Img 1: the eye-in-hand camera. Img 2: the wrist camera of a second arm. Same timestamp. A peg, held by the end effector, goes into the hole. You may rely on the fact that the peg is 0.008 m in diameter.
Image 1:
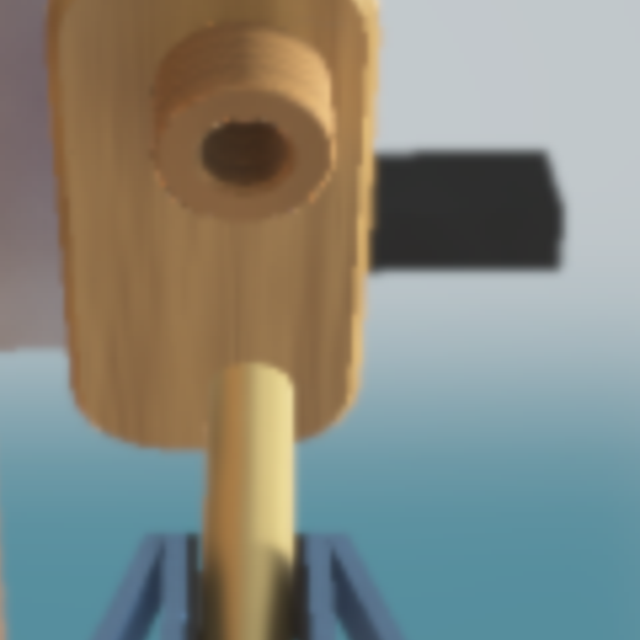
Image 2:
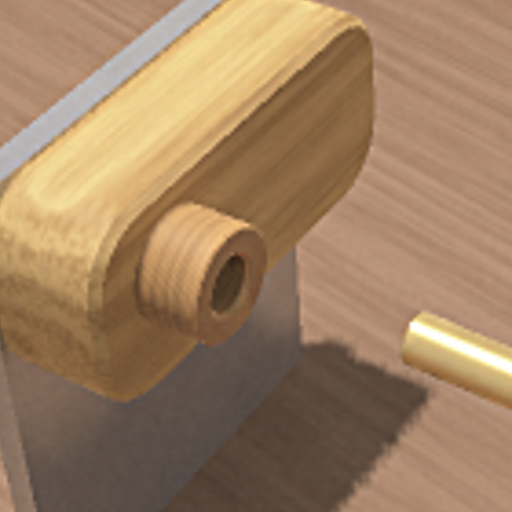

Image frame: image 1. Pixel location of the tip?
(250, 388)

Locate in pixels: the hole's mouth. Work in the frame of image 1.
(244, 158)

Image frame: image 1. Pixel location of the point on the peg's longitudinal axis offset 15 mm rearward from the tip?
(248, 513)

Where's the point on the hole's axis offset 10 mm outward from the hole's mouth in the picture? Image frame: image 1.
(246, 225)

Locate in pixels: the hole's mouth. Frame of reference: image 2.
(232, 286)

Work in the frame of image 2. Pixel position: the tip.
(412, 336)

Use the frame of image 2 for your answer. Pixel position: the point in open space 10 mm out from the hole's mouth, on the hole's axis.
(289, 309)

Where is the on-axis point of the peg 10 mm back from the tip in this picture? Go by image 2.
(474, 363)

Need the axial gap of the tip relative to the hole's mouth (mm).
28.1

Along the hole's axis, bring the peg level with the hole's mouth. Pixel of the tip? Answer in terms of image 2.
(247, 271)

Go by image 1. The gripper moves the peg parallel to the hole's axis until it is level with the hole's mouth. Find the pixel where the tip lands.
(243, 186)

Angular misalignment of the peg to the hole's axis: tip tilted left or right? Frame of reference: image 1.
right

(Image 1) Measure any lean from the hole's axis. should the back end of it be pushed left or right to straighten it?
right

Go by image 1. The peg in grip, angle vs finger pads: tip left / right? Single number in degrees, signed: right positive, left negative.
+1

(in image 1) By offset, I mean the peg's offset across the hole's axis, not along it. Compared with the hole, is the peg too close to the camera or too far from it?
Too far

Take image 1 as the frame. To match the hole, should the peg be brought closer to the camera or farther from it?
Closer

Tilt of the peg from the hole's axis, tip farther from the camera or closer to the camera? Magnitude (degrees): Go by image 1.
0°

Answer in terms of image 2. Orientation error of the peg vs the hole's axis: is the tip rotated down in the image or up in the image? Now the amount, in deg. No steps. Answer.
1° up

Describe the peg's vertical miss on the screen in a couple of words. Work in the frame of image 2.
Too far up

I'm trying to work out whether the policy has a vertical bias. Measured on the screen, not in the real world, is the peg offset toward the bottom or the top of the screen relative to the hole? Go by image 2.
Top
